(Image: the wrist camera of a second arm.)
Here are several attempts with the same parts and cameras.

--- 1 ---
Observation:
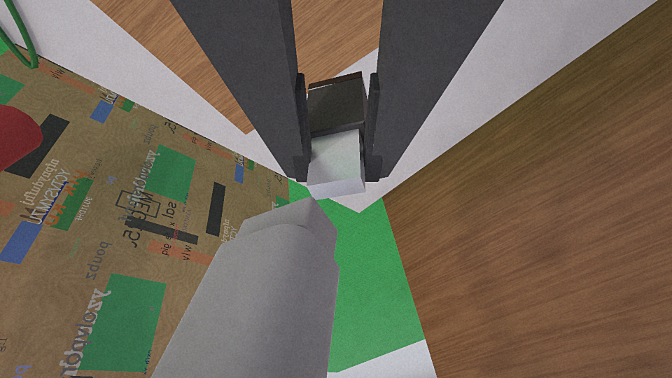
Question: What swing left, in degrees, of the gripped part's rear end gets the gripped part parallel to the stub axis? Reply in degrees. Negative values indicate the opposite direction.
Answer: -6

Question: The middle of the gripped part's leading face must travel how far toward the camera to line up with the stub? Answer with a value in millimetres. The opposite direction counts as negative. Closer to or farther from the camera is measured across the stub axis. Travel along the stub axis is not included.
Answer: 5

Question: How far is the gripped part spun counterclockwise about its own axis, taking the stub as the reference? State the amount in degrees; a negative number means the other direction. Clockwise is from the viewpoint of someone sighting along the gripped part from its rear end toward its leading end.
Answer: 14

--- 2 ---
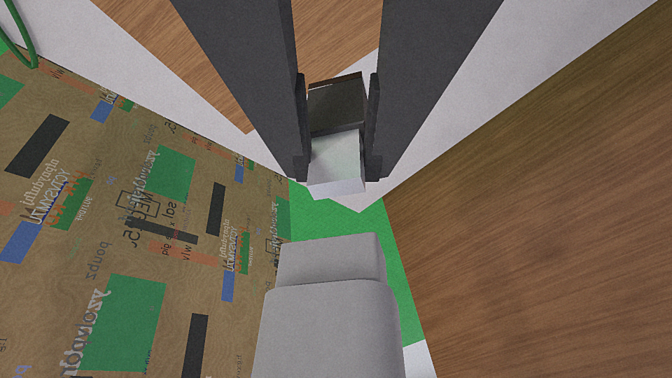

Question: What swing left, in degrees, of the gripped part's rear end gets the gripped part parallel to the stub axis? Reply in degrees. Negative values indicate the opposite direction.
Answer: 0

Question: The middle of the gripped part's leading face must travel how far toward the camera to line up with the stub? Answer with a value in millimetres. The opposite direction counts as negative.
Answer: 0

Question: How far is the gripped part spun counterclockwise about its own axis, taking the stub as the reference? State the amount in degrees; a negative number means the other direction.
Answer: 0

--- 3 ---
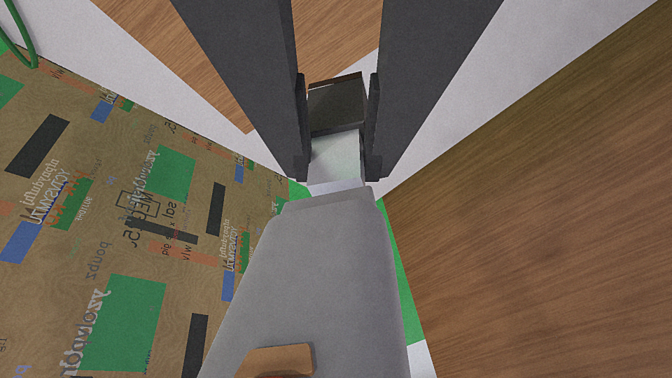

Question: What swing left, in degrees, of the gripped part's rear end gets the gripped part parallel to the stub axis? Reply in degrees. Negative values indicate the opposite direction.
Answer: -3

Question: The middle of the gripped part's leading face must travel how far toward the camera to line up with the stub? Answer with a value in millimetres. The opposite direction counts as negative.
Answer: -2

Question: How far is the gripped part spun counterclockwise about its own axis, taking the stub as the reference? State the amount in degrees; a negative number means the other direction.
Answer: 0

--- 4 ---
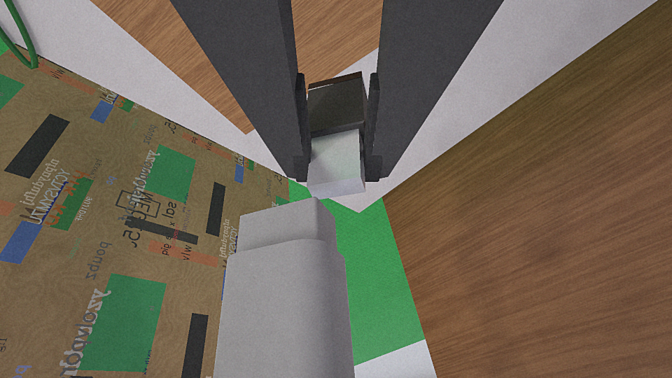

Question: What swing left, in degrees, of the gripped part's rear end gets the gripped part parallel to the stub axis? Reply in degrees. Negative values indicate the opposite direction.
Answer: 6

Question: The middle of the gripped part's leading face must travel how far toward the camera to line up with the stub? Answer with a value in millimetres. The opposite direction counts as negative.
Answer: 6

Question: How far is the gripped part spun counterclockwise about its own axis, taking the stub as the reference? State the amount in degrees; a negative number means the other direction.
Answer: 5

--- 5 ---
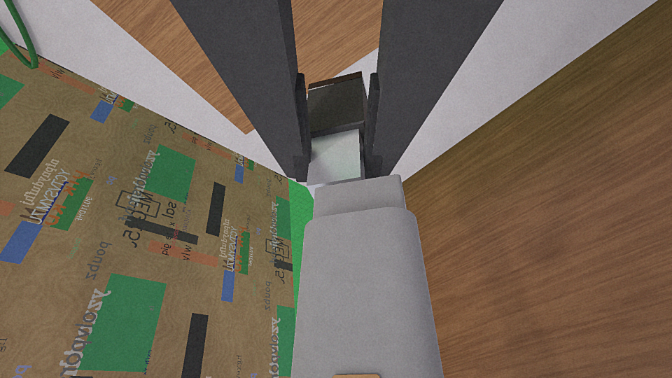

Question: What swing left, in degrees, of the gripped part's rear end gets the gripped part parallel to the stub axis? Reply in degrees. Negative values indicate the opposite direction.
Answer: 0

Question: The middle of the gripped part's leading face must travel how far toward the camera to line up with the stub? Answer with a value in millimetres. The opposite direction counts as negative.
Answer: -1

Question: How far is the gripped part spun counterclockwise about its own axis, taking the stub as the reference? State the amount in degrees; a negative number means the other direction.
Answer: 0

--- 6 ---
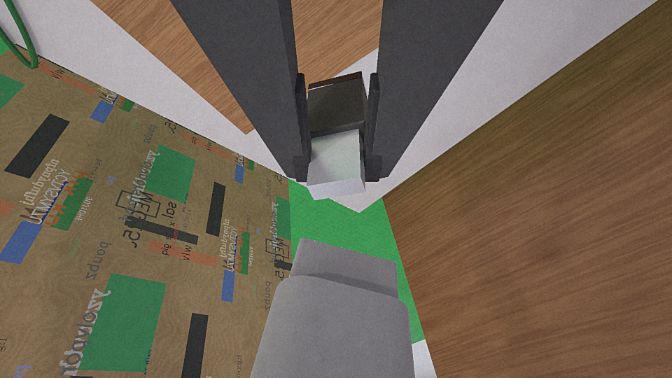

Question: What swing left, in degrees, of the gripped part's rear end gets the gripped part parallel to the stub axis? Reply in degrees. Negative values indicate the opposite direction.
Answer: -4

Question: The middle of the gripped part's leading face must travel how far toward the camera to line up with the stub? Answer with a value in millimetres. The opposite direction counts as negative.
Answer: 1

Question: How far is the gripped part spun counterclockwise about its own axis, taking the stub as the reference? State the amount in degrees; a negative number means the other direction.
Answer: -30

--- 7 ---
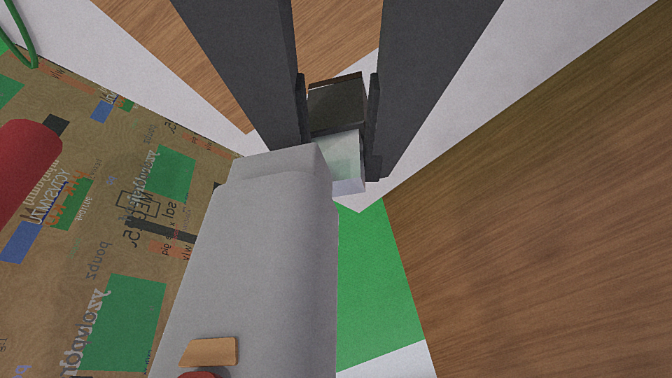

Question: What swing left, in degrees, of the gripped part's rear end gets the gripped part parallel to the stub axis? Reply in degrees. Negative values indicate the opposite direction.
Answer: 0

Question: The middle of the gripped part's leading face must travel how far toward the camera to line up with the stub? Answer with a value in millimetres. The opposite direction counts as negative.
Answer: -8

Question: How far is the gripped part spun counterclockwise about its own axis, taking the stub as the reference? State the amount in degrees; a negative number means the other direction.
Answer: 1

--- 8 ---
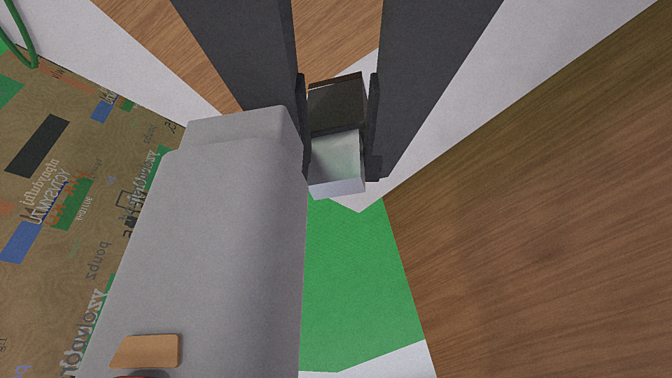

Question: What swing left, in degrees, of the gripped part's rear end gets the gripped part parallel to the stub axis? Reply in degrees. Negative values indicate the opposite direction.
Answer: 2

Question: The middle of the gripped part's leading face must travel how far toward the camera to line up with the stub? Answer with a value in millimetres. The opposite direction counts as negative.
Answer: -20

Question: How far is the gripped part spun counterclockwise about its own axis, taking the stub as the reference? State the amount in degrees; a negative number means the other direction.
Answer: -4
